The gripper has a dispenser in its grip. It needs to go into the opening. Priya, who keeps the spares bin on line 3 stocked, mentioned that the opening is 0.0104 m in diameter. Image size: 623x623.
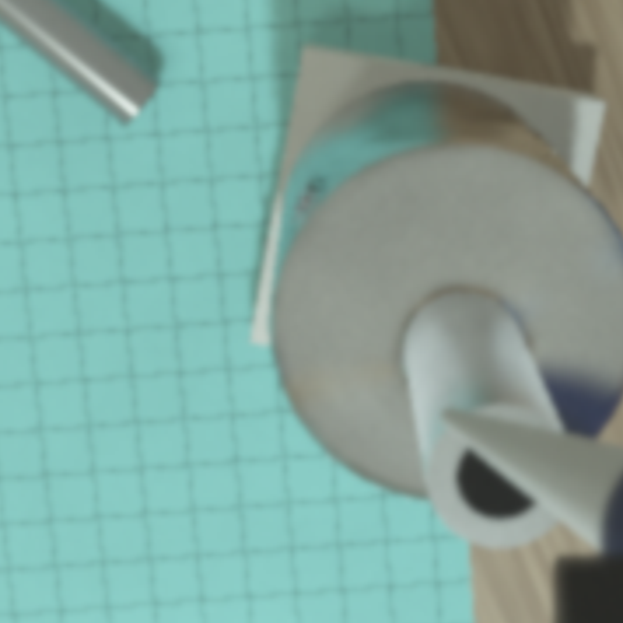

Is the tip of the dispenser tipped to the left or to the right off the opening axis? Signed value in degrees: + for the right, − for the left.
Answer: -15.7

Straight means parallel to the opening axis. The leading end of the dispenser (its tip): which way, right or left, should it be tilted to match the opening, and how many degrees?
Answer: Right, 15.7°

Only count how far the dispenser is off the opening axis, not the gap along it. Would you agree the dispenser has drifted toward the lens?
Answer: Yes

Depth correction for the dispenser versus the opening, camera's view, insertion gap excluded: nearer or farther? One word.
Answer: farther

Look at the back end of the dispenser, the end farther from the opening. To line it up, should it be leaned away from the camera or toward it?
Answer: Away

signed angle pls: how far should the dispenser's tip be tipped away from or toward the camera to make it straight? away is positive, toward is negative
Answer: -4.6°

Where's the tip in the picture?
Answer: [449, 417]

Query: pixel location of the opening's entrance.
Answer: [501, 476]

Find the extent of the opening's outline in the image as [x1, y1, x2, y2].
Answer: [455, 432, 547, 520]

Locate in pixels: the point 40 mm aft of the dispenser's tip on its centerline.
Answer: [609, 494]

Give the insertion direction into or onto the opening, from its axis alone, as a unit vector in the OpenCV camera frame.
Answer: [0.00, -0.17, 0.99]

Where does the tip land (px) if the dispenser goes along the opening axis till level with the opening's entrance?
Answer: [436, 364]

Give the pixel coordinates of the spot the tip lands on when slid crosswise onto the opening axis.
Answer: [520, 541]
